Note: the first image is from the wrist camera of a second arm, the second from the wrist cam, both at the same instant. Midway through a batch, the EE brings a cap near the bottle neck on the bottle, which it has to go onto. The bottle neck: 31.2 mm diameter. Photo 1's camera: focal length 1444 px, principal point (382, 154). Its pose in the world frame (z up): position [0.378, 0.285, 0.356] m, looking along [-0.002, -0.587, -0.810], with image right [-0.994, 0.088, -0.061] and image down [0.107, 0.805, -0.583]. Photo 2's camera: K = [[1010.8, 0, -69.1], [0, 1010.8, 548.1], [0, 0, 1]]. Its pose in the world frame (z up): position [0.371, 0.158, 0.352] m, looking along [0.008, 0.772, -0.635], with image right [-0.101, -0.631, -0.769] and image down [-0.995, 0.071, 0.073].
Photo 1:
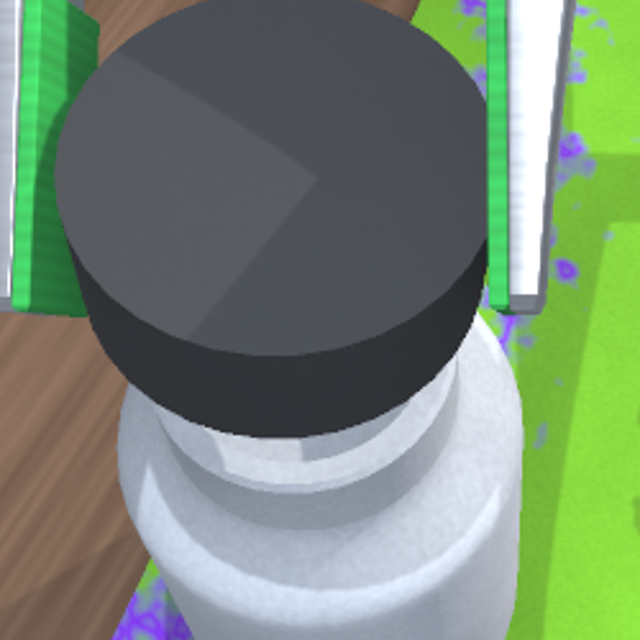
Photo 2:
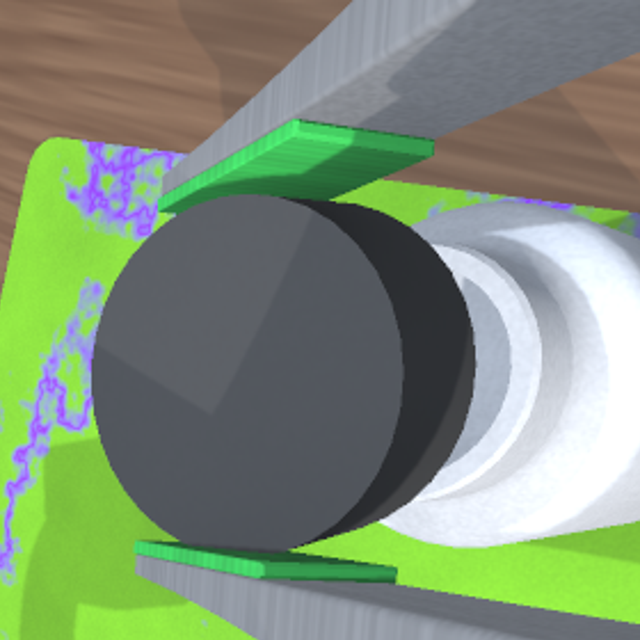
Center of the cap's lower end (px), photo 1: (284, 253)
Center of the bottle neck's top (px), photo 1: (300, 342)
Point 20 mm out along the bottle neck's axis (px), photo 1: (276, 233)
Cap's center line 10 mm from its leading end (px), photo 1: (281, 190)
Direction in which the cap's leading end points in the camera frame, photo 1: [-0.03, 0.58, 0.82]
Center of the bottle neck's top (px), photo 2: (396, 373)
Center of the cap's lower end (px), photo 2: (306, 373)
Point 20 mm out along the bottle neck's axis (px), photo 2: (307, 366)
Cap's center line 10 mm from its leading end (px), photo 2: (254, 379)
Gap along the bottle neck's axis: 18.4 mm
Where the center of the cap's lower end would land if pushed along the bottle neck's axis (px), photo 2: (387, 379)
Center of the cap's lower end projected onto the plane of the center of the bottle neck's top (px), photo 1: (306, 351)
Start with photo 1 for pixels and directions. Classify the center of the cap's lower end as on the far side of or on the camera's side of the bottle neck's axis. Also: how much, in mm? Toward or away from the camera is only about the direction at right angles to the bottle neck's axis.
Camera's side, 1.2 mm
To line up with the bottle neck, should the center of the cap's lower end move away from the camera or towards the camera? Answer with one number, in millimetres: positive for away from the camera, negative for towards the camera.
+1.2
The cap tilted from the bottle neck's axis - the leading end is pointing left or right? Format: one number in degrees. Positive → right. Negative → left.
-5.2
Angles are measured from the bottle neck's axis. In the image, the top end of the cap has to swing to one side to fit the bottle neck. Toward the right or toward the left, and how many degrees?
Toward the left, 5.2°
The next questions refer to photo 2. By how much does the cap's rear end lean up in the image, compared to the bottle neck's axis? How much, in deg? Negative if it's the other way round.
-5.4
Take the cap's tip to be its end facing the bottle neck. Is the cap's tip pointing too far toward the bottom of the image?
No
